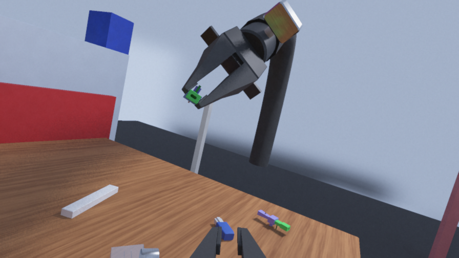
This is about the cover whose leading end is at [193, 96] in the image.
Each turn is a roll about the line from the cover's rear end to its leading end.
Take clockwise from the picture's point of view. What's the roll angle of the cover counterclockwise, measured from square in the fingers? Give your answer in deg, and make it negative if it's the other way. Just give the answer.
16
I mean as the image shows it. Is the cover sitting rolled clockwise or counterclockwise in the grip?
counterclockwise
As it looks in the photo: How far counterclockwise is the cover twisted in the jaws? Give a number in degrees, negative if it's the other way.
16
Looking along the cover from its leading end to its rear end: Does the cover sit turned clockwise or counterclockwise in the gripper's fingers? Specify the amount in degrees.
16° counterclockwise
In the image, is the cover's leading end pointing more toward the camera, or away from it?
toward
